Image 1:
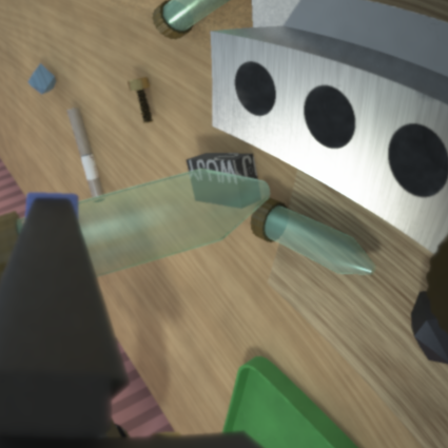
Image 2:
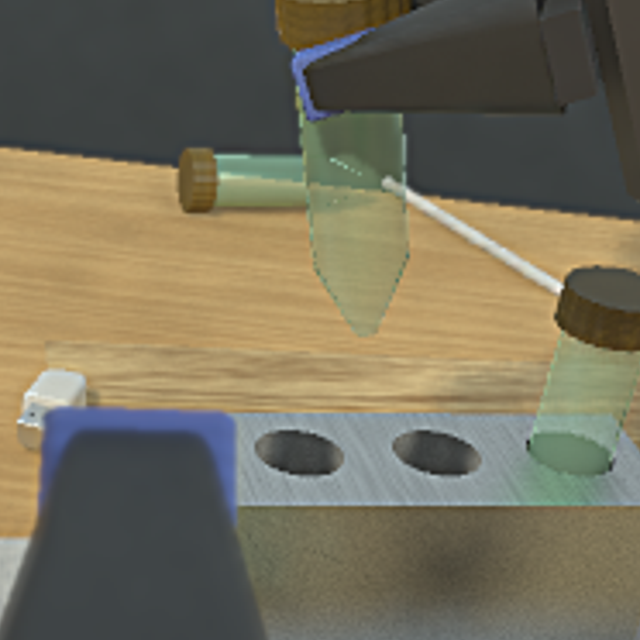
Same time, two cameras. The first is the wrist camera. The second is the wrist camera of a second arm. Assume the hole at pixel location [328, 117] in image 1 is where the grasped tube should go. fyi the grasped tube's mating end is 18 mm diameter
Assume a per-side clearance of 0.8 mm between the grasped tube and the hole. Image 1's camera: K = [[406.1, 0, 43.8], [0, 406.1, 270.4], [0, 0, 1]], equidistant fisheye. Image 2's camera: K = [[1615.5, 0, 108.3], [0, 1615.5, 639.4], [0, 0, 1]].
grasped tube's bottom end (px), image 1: x=265, y=189
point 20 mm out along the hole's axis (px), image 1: x=290, y=129
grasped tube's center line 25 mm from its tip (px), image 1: x=177, y=214
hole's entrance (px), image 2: x=299, y=452
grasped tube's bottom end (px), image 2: x=365, y=330
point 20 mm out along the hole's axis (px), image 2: x=315, y=368
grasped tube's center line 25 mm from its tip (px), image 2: x=357, y=217
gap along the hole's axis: 34.6 mm
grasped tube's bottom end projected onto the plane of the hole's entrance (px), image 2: x=334, y=482
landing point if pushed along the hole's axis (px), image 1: x=335, y=159
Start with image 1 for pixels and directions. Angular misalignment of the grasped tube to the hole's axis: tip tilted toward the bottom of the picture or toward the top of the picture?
down
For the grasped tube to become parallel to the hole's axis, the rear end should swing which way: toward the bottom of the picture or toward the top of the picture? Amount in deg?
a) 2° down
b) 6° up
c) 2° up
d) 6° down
d
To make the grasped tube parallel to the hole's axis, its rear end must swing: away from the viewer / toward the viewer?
toward
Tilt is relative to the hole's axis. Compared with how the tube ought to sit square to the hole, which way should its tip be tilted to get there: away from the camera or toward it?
Away from the camera
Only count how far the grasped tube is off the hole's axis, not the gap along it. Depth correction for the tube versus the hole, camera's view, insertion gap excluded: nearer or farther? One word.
nearer
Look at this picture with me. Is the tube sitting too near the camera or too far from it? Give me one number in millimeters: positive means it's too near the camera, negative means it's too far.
-3.7 mm
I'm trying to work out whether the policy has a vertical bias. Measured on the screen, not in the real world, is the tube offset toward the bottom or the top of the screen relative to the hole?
Bottom
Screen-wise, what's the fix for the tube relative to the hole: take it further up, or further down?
Take it further up on the screen.
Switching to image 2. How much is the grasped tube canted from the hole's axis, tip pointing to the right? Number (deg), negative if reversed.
13
